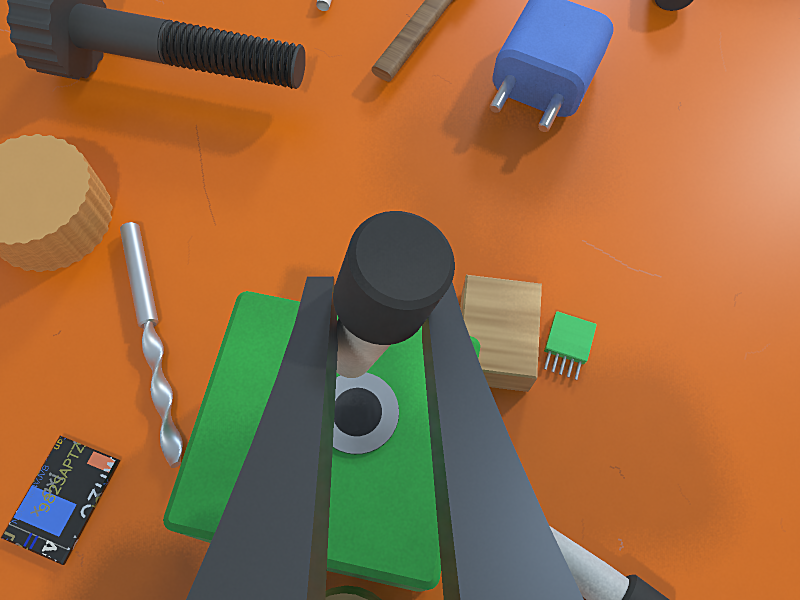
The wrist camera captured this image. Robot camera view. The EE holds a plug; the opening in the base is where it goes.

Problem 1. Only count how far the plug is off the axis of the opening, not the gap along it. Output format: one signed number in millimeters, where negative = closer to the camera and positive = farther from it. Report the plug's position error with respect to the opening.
3.3
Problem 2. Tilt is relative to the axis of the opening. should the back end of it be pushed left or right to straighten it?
left
